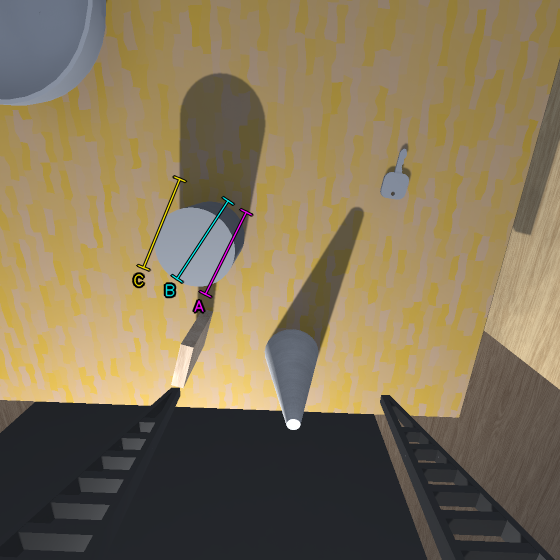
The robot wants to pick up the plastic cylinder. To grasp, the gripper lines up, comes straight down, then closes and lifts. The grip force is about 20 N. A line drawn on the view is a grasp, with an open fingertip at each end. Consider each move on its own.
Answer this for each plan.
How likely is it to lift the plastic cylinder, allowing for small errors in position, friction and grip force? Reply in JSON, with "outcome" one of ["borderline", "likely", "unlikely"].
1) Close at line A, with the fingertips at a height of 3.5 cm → {"outcome": "unlikely"}
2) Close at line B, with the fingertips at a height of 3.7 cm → {"outcome": "likely"}
